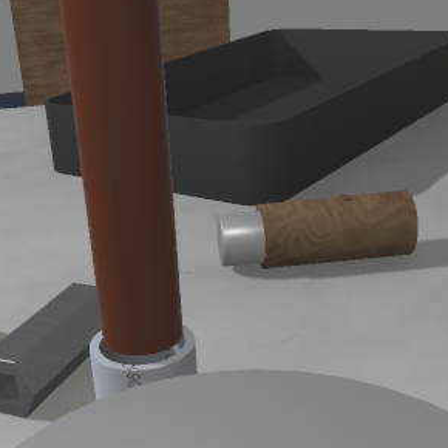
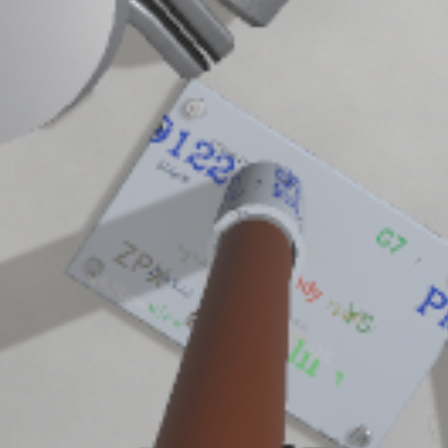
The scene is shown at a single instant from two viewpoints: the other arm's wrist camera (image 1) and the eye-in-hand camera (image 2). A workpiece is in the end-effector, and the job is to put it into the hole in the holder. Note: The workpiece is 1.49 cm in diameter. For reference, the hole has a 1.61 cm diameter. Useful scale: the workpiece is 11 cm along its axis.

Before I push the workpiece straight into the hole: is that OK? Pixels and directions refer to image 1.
Yes. It's lined up and straight, so guide it straight in.
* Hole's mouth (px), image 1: [142, 342]
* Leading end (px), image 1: [142, 334]
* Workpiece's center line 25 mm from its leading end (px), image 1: [129, 206]
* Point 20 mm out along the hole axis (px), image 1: [131, 242]
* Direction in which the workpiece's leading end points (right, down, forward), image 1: [0.08, 0.88, 0.46]
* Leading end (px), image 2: [254, 256]
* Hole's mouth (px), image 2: [255, 253]
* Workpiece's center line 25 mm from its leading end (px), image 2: [247, 291]
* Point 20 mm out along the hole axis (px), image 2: [251, 280]
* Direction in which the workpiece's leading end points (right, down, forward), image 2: [-0.01, -0.05, 1.00]
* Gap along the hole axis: 1.6 mm
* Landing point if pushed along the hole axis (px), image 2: [254, 254]
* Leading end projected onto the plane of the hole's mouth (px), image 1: [143, 342]
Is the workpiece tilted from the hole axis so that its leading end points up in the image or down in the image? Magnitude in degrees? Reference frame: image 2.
0 deg
